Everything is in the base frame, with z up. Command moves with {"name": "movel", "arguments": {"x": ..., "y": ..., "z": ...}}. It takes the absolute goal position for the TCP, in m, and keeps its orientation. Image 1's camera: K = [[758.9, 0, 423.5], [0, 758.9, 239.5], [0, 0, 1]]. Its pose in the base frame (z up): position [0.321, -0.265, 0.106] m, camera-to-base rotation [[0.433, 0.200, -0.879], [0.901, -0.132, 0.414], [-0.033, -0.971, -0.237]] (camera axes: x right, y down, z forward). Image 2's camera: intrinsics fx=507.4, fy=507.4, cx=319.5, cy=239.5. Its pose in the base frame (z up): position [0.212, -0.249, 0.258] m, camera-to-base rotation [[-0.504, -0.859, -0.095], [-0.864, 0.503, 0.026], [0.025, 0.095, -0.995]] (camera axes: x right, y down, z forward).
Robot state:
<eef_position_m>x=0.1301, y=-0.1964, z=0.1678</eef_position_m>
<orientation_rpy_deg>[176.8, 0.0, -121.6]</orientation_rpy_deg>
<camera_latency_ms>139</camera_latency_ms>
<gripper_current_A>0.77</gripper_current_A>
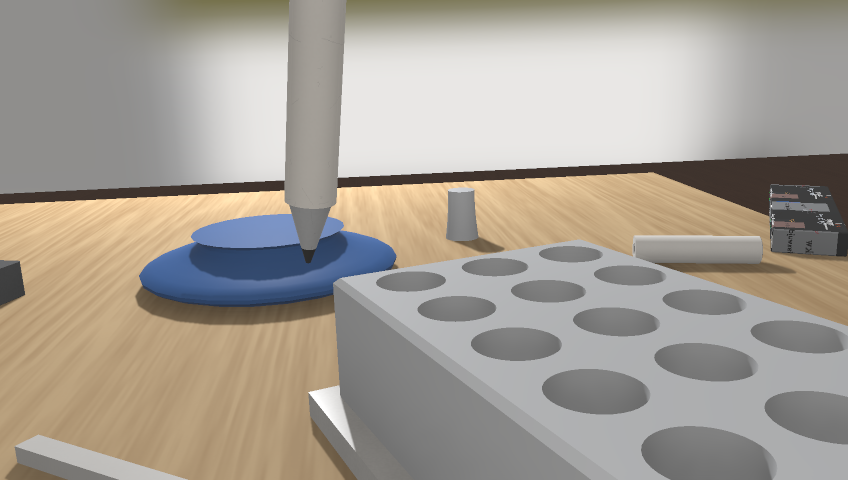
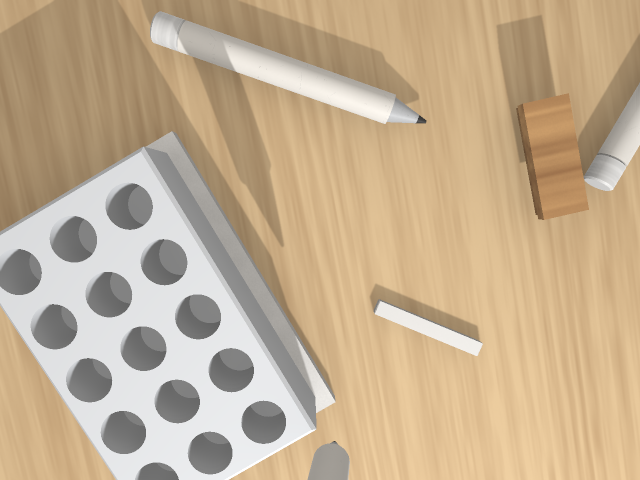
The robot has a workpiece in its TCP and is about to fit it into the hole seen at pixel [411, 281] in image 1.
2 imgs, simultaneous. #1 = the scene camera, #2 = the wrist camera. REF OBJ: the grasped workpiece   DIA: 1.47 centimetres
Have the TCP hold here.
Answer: {"name": "movel", "arguments": {"x": 0.1301, "y": -0.1964, "z": 0.1678}}
